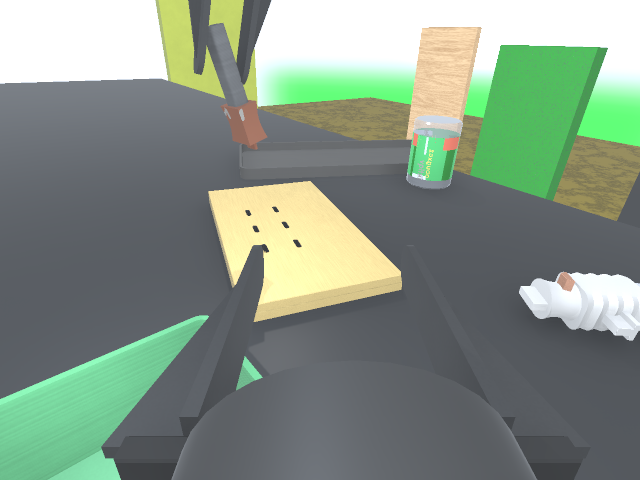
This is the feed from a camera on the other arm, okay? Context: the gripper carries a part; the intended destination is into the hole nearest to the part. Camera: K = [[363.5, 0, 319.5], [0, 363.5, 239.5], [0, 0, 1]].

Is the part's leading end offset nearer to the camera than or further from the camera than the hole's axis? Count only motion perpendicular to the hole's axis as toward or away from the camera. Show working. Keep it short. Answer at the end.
Tip at (252, 148), hole at (255, 228)
Gap along the axis ≈ 62.7 mm
Pushed straight in, it lands at (258, 232)
Its miss has a component of 3.9 px nearer to the camera
Scale that way ≈ 0.61 px/mm
Offset = 3.9 / 0.61 = 6.4 mm
Answer: Nearer
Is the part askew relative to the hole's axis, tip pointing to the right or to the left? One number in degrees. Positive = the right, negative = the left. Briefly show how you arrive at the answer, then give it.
Tip at (252, 148)
50 mm back along its center line: (225, 67)
If it were straight, that would be at (247, 63)
The difference has a component of 21.9 px to the left
At about 1.76 px/mm, that's 21.9 / 1.76 = 12.4 mm
Its rear end leans asin(12.4 / 50) = 14° that way, so its tip points to the right
Answer: 14
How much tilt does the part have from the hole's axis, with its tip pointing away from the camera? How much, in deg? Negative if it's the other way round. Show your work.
If it were straight, the part would be seen about 75° from end-on
It's seen about 70° from end-on
Its rear end leans 75 - 70 = 5° nearer to the camera, so its tip points further from the camera
Answer: 5
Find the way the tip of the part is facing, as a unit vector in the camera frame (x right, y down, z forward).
[0.20, 0.78, 0.59]
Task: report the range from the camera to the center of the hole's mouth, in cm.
27.8 cm
